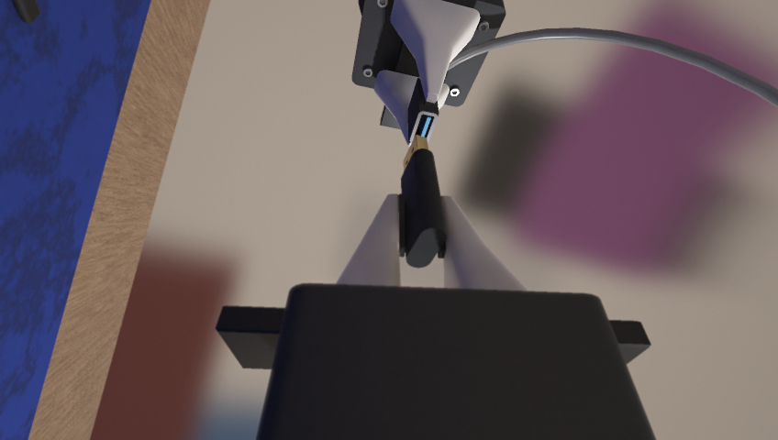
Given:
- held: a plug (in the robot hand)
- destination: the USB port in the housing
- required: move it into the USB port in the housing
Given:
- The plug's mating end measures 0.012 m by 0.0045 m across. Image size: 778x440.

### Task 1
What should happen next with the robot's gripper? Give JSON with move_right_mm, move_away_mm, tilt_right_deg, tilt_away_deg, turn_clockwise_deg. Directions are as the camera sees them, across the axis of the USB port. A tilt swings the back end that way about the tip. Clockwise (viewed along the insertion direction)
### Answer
{"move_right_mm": 3.6, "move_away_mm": -2.0, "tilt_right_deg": -2, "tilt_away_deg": 6, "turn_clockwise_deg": -7}
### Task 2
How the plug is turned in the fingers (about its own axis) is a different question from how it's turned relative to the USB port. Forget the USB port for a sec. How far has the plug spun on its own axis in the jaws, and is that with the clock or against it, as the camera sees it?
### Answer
19 degrees with the clock
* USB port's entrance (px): (423, 129)
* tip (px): (414, 149)
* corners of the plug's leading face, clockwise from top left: (415, 134), (427, 137), (413, 164), (402, 161)
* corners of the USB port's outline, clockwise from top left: (421, 113), (434, 116), (424, 143), (412, 141)
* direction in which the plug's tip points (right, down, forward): [0.01, -0.67, 0.74]
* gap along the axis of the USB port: 9.5 mm
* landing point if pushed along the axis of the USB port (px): (414, 134)
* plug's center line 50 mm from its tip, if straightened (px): (419, 261)
